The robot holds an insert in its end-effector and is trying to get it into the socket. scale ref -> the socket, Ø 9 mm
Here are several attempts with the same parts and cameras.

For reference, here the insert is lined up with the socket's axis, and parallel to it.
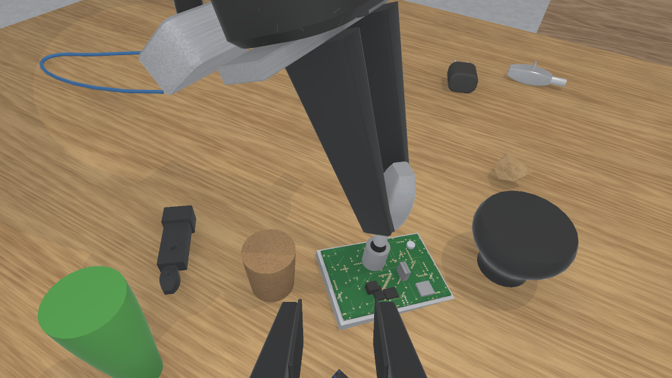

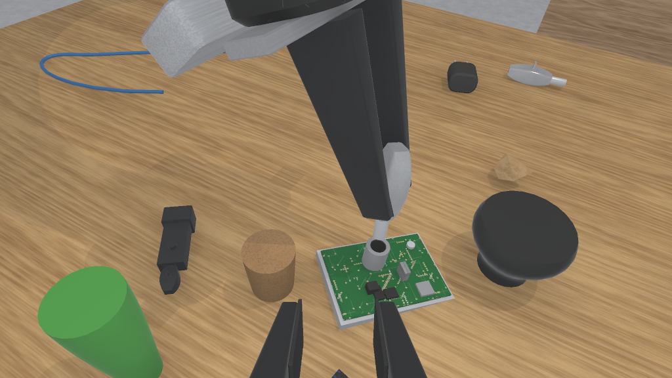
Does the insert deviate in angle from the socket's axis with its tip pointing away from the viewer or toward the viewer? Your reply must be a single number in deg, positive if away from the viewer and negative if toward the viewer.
-11

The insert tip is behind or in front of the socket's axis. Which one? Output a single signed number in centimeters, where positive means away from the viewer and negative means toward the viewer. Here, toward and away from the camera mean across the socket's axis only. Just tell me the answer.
0.03

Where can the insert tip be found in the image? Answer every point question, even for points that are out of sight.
(379, 236)

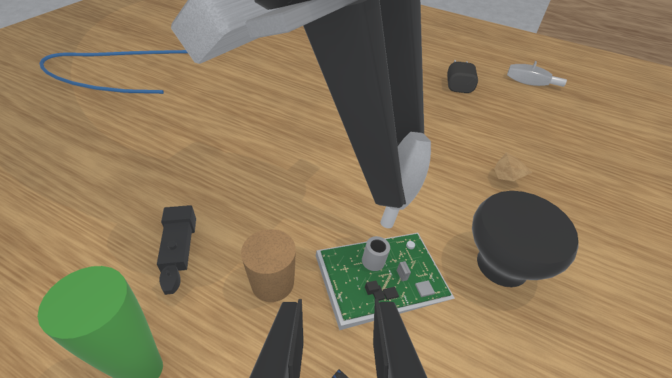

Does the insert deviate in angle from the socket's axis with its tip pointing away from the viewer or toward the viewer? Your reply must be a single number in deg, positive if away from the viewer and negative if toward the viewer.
-13

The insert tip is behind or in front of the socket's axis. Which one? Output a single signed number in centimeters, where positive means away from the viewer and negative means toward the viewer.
0.81

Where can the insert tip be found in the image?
(386, 224)

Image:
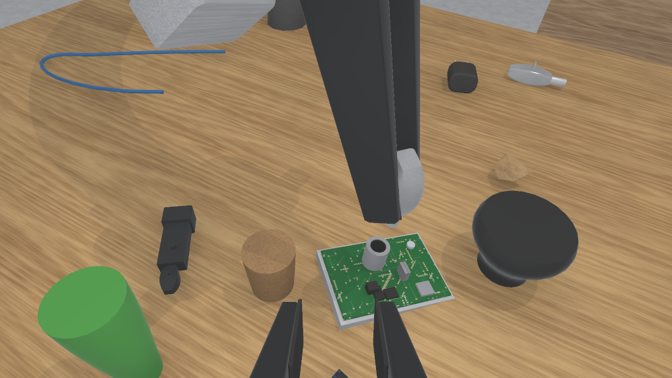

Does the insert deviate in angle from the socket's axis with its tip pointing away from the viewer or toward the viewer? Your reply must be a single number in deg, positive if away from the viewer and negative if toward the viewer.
16

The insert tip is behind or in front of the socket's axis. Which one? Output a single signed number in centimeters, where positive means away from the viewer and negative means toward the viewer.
-0.23

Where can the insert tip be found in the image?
(391, 221)

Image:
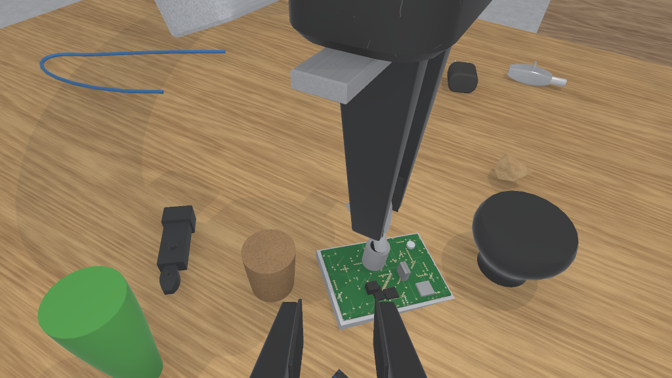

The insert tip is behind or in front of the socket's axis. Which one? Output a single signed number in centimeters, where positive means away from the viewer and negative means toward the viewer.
-0.31

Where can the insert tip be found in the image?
(381, 248)

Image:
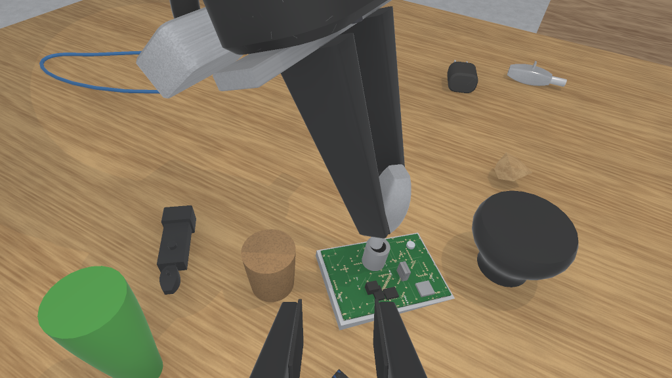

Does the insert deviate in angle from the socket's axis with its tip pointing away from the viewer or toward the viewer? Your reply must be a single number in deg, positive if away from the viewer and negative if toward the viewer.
0

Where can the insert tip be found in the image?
(375, 244)

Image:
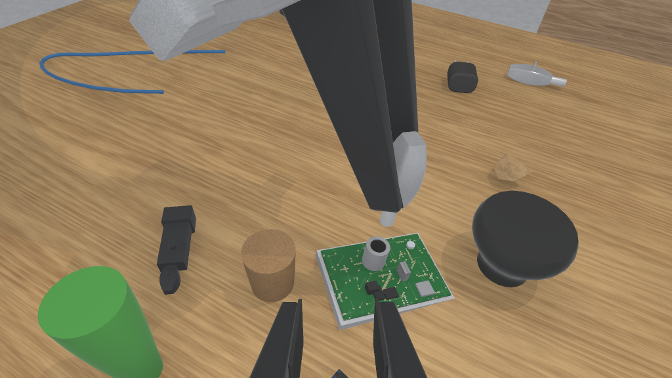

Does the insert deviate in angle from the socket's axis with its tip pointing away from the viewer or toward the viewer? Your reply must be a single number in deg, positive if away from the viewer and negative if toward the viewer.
0

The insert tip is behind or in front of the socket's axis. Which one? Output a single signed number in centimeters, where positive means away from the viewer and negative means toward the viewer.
0.02

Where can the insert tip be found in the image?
(386, 221)

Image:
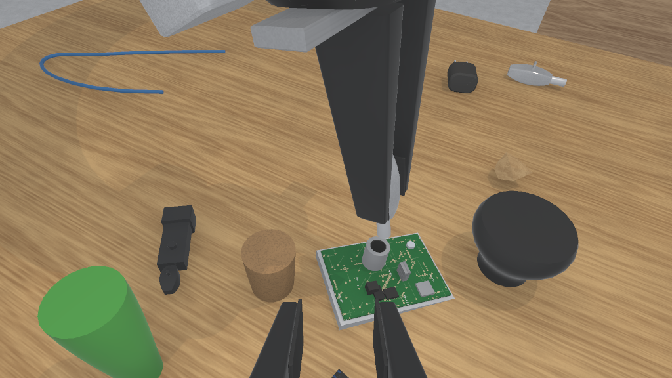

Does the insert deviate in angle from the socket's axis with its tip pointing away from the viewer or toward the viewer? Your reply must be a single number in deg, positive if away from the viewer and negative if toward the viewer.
-3

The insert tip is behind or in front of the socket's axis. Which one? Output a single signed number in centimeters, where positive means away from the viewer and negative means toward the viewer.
-0.14

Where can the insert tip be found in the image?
(384, 234)
